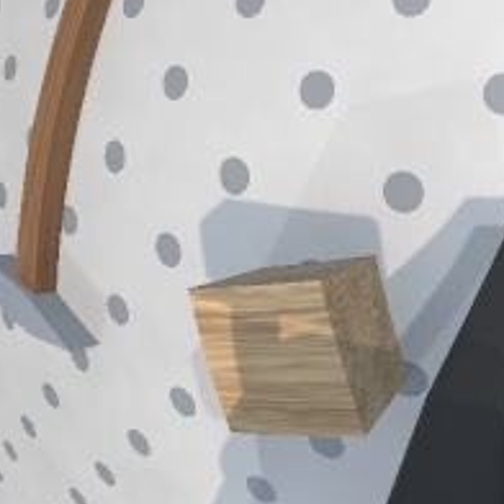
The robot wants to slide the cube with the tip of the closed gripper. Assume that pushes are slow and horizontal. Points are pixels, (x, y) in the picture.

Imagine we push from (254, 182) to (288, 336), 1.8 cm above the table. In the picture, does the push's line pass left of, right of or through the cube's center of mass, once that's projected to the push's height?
Left of it

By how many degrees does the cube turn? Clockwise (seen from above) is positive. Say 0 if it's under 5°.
-20
